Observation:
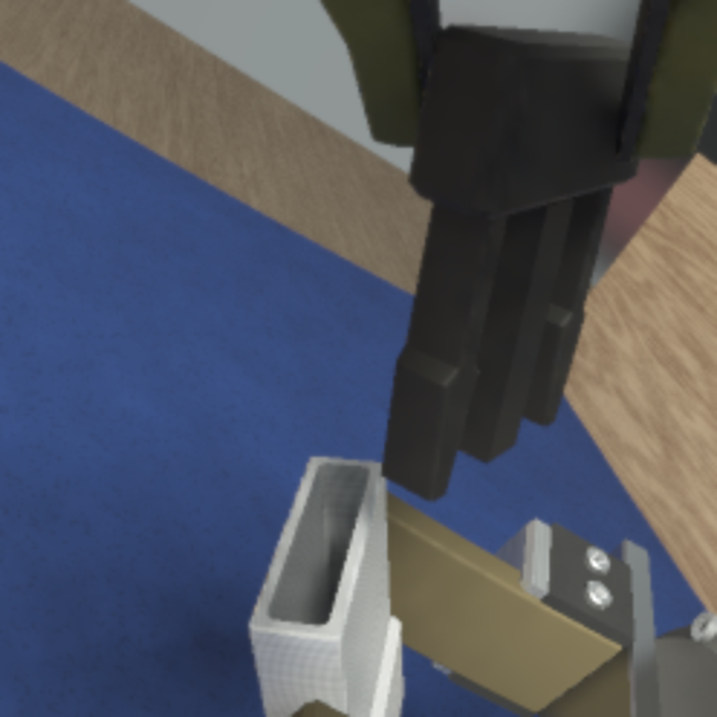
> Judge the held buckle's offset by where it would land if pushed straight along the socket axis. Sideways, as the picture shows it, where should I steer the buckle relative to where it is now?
Further left
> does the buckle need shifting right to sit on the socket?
no
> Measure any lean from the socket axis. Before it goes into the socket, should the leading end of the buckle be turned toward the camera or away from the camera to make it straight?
away
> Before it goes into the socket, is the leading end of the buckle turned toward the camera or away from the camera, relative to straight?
toward
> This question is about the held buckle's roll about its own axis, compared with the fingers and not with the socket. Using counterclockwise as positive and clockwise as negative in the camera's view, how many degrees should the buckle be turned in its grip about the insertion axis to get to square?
+29°
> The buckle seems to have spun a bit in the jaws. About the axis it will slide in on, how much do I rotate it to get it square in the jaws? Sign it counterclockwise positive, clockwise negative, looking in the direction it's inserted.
29°
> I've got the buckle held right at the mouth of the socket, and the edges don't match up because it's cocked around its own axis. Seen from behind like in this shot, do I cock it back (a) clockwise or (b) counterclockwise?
b
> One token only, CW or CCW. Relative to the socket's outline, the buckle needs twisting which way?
CCW
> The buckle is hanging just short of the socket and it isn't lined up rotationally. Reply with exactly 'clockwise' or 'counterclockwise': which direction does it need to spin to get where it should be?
counterclockwise
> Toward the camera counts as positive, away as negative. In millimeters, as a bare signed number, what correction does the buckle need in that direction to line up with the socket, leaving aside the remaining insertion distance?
-3.8
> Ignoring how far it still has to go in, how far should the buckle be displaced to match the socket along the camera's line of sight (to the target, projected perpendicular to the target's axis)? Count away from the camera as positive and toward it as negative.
+3.8 mm
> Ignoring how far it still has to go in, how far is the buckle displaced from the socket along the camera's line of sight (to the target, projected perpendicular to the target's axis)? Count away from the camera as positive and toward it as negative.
-3.8 mm
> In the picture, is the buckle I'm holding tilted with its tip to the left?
Yes
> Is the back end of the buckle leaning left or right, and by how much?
Right, 10°
